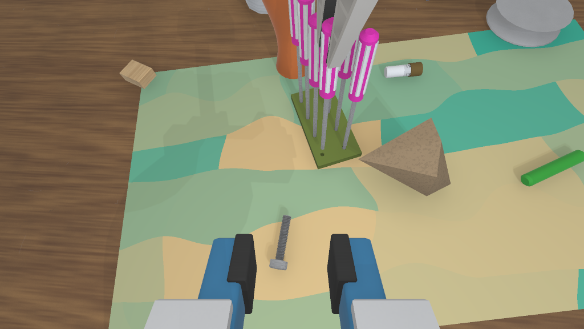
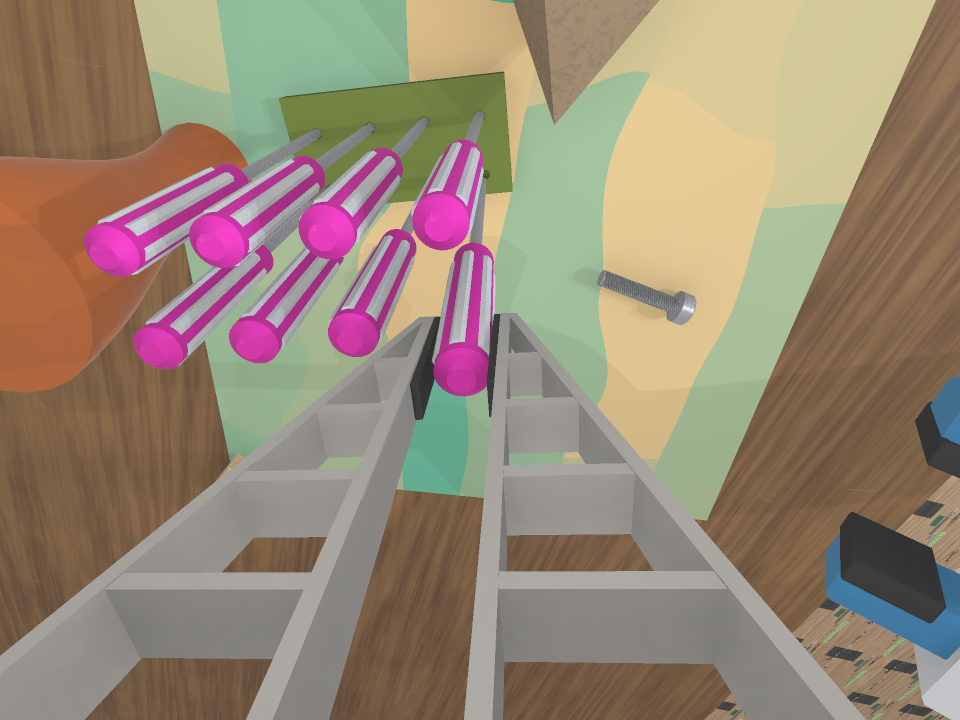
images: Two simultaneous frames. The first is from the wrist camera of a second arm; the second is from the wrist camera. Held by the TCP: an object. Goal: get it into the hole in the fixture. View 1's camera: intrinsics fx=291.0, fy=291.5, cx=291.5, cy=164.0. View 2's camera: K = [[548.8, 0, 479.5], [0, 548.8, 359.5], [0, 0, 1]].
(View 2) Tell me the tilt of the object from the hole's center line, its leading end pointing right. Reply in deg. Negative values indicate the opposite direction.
-1.4
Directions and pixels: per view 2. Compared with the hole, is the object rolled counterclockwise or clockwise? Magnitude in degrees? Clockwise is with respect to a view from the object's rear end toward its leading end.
1.5° clockwise
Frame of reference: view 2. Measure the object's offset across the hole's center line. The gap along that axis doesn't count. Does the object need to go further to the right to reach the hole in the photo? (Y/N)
Y
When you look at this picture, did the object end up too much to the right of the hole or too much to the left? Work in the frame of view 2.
left
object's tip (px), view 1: (322, 148)
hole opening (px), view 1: (322, 154)
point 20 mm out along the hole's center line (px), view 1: (323, 144)
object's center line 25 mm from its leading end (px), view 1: (323, 135)
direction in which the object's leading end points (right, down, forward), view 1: [0.06, 0.39, 0.92]
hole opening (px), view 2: (485, 174)
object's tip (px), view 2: (482, 181)
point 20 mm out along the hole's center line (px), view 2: (482, 186)
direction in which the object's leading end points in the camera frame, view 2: [0.03, -0.53, 0.85]
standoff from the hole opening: 12 mm
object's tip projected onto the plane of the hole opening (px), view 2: (483, 174)
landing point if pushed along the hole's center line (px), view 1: (322, 153)
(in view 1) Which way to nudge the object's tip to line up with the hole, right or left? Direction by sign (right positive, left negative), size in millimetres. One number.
0
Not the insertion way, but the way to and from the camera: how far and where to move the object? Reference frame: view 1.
1 mm closer to the camera
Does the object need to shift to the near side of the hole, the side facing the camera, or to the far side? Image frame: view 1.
near
